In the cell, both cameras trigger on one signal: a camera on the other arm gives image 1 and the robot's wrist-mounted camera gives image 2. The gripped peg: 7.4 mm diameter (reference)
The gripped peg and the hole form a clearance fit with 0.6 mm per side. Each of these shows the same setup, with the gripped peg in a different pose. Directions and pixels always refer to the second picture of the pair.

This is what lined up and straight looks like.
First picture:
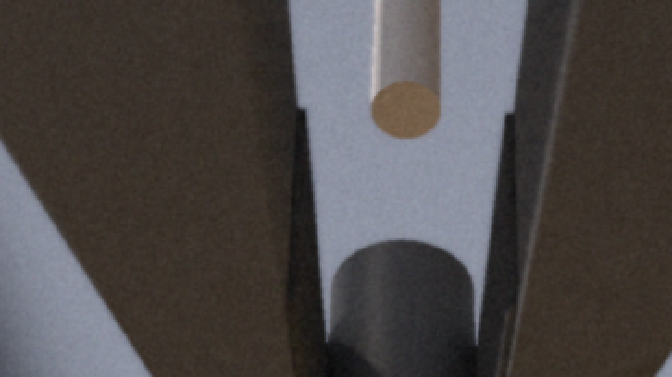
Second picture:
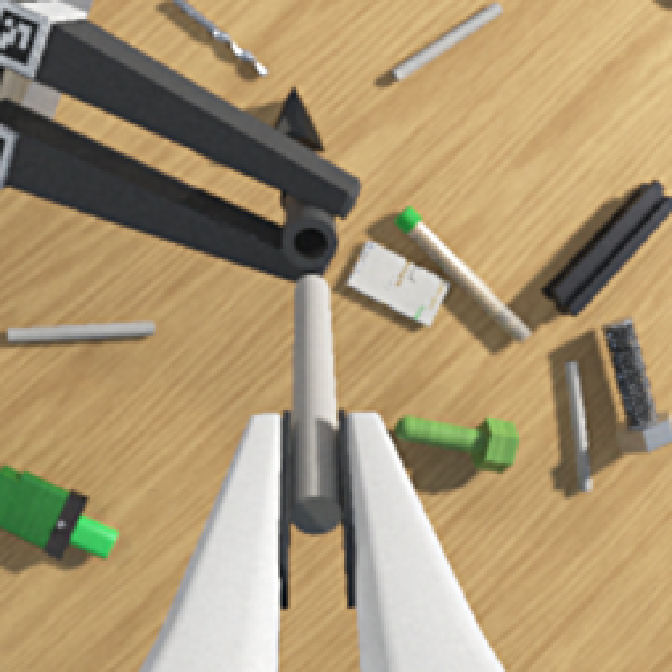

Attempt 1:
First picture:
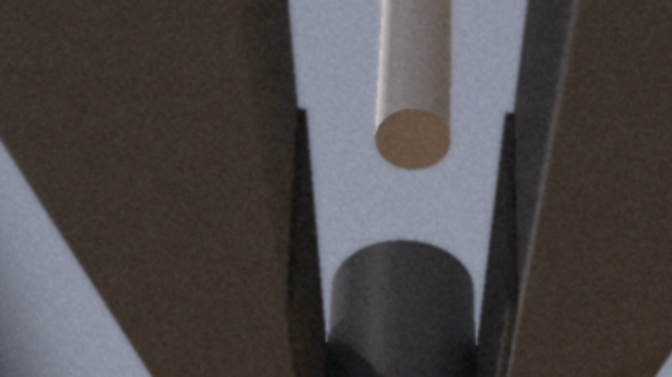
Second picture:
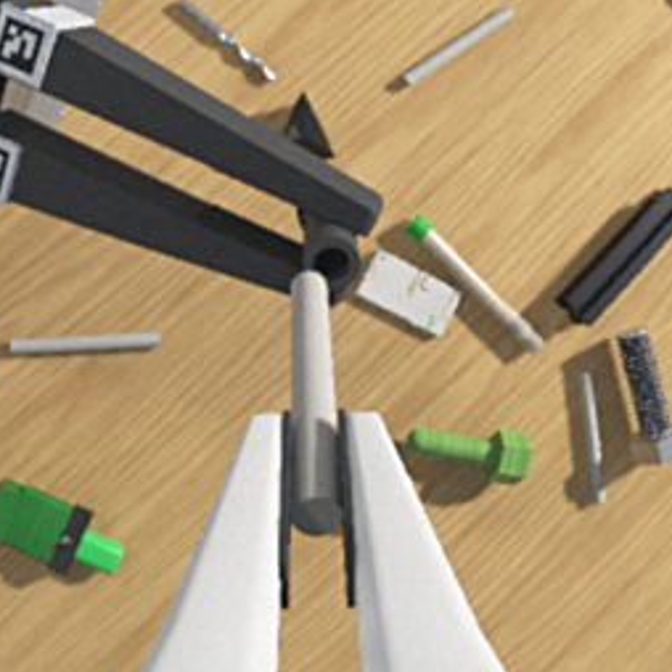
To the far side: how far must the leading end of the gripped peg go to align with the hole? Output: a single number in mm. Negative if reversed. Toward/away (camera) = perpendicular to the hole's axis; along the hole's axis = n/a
+1.5
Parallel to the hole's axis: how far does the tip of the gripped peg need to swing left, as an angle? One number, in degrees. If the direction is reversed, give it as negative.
0

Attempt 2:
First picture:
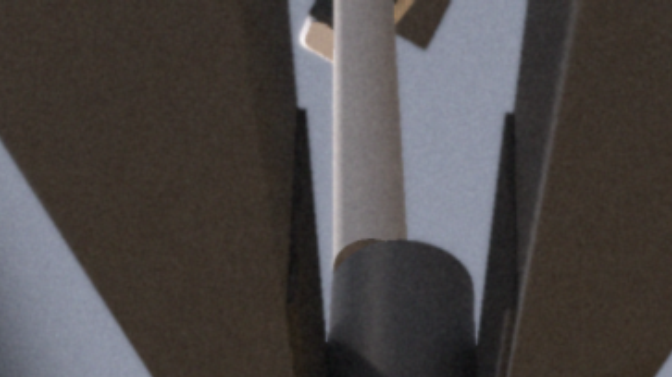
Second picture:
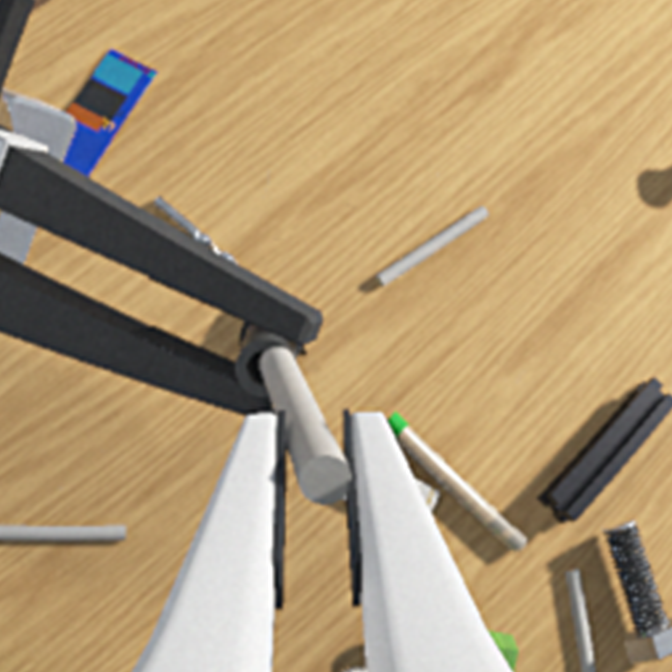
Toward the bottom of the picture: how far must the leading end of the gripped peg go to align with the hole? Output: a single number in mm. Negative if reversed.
+2.2
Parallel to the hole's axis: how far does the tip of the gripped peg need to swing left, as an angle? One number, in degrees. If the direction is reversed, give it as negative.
-7

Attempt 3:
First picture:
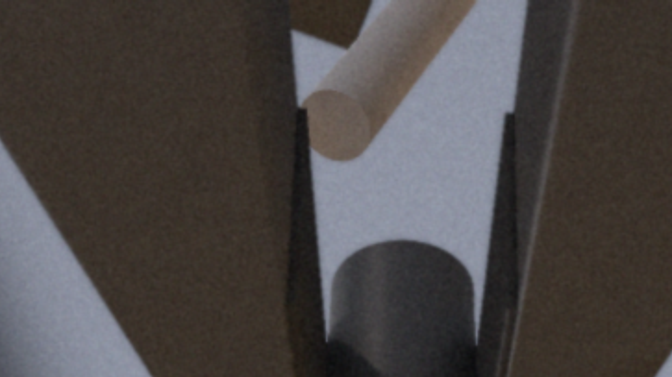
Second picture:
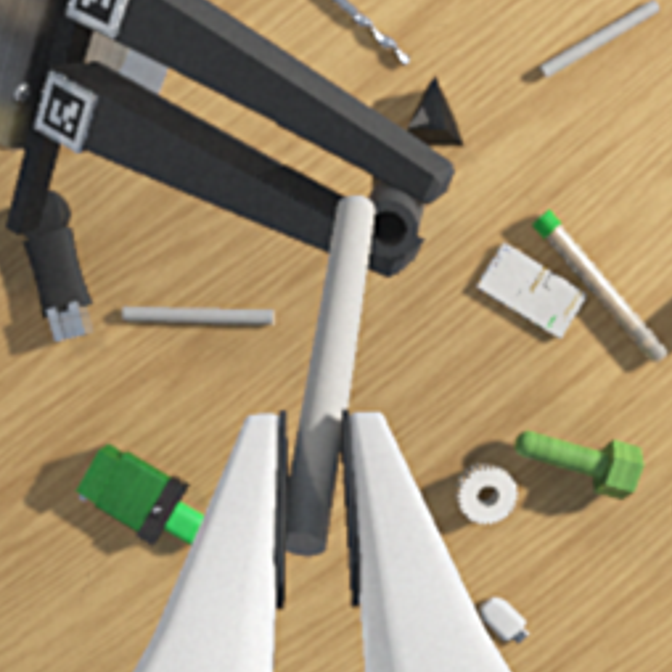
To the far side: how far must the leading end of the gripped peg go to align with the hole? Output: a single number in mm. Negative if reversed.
+7.1
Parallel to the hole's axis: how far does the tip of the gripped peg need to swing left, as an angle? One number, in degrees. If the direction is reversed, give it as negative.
-9
